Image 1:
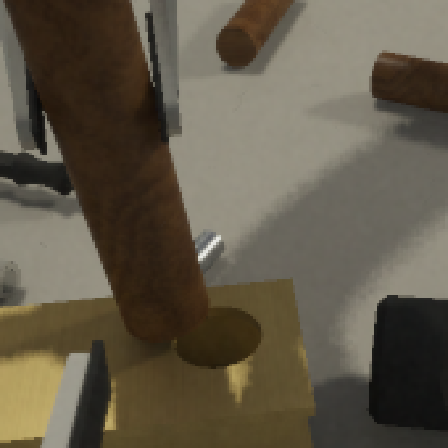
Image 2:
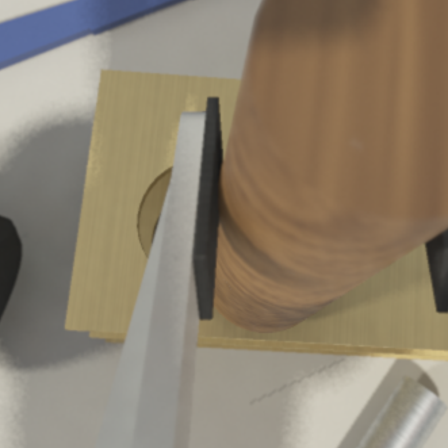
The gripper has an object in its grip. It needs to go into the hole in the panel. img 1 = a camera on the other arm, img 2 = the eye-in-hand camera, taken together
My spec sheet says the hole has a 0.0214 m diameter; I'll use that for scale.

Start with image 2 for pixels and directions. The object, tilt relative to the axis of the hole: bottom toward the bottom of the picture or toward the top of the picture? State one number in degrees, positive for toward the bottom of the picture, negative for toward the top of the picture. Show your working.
Bottom at (266, 266)
50 mm back along its center line: (309, 204)
If it were straight, that would be at (271, 210)
The difference has a component of 7.2 px toward the top of the picture
At about 8.74 px/mm, that's 7.2 / 8.74 = 0.8 mm
Its back end leans asin(0.8 / 50) = 1° that way, so its bottom points toward the bottom of the picture
Answer: 1
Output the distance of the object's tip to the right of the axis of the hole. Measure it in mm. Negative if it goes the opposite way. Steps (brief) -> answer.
Bottom at (266, 266), hole at (200, 220)
Gap along the axis ≈ 3.2 mm
Pushed straight in, it lands at (266, 268)
Its miss has a component of 67.2 px to the right
Scale that way ≈ 5.96 px/mm
Offset = 67.2 / 5.96 = 11.3 mm
Answer: 11.3
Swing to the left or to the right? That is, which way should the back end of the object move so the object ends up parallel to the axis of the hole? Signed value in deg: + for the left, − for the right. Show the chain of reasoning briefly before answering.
Bottom at (266, 266)
50 mm back along its center line: (309, 204)
If it were straight, that would be at (271, 210)
The difference has a component of 38.0 px to the right
At about 8.8 px/mm, that's 38.0 / 8.8 = 4.3 mm
Its back end leans asin(4.3 / 50) = 5° that way, so its bottom points to the left
Answer: 5
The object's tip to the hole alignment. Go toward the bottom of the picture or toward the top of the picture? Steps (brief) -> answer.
Bottom at (266, 266), hole at (200, 220)
Gap along the axis ≈ 3.2 mm
Pushed straight in, it lands at (266, 268)
Its miss has a component of 47.8 px toward the bottom of the picture
Scale that way ≈ 5.98 px/mm
Offset = 47.8 / 5.98 = 8.0 mm
Answer: up
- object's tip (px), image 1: (166, 310)
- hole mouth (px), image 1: (217, 336)
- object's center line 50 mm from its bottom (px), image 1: (109, 129)
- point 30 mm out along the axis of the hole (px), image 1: (203, 234)
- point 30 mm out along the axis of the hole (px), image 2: (188, 182)
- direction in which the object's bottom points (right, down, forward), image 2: [-0.16, 0.34, 0.93]
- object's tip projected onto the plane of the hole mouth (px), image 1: (168, 320)
